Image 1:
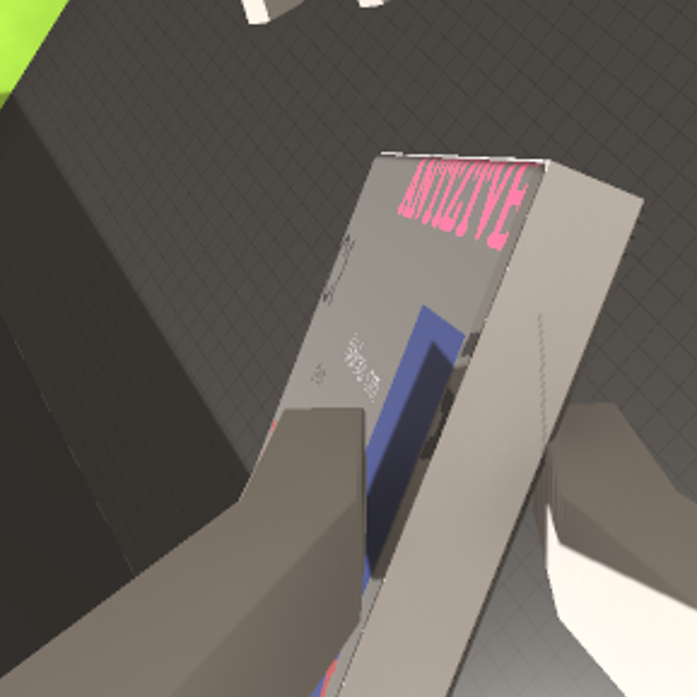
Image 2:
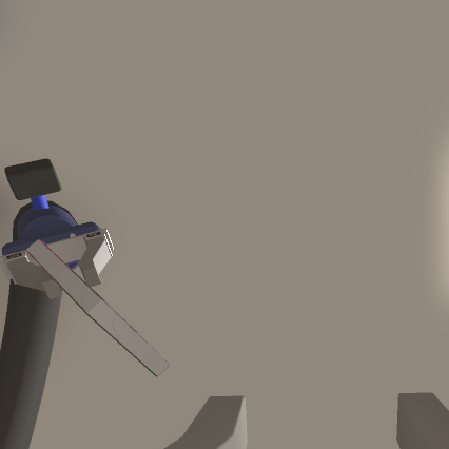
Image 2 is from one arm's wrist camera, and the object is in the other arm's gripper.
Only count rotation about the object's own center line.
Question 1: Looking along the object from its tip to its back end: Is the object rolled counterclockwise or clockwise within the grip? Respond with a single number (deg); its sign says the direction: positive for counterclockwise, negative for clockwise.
+22
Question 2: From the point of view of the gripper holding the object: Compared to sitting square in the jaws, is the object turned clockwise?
yes
